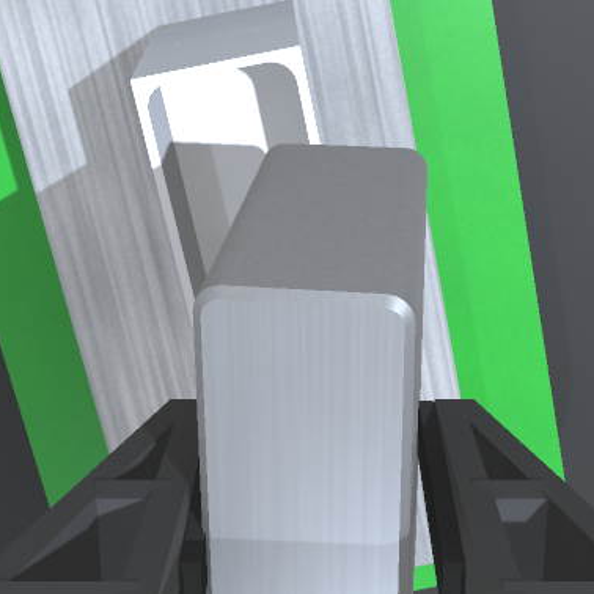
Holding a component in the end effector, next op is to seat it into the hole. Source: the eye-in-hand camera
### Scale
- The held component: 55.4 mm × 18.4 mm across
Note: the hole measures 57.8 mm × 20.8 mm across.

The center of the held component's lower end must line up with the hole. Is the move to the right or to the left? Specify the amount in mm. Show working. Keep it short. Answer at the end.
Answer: Leading end at [344, 361], hole at [260, 265]
Gap along the axis ≈ 27.6 mm
Pushed straight in, it lands at [331, 270]
Its miss has a component of 69.6 px to the right
Scale that way ≈ 6.98 px/mm
Offset = 69.6 / 6.98 = 10.0 mm
Final answer: 10.0 mm left

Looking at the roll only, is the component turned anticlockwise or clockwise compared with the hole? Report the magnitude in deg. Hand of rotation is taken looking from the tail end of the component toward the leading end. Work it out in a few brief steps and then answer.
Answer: Across its leading end, its midline runs from [275, 357] to [414, 365]
Matched to the hole, that would run from [276, 368] to [413, 353]
So it's rolled about 11° clockwise
Final answer: 11° clockwise

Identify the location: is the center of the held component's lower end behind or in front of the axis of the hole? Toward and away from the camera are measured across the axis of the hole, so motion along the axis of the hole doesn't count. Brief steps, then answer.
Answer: Leading end at [344, 361], hole at [260, 265]
Gap along the axis ≈ 27.6 mm
Pushed straight in, it lands at [331, 270]
Its miss has a component of 10.6 px away from the viewer
Scale that way ≈ 6.47 px/mm
Offset = 10.6 / 6.47 = 1.6 mm
Final answer: Behind

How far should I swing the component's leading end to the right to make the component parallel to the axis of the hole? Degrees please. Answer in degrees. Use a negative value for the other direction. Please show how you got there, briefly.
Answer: Leading end at [344, 361]
30 mm back along its center line: [313, 525]
If it were straight, that would be at [366, 511]
The difference has a component of 54.2 px to the left
At about 10.63 px/mm, that's 54.2 / 10.63 = 5.1 mm
Its tail end leans asin(5.1 / 30) = 10° that way, so its leading end points to the right
Final answer: -10

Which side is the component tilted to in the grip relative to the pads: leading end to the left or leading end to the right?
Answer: Right

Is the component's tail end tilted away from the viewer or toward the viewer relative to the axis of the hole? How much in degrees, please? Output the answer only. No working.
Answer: 3° away
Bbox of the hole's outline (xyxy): [142, 57, 368, 453]
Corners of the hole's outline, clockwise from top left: [142, 87], [292, 57], [368, 426], [232, 453]
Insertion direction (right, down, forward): [-0.05, -0.27, 0.96]
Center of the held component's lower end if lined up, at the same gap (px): [260, 355]
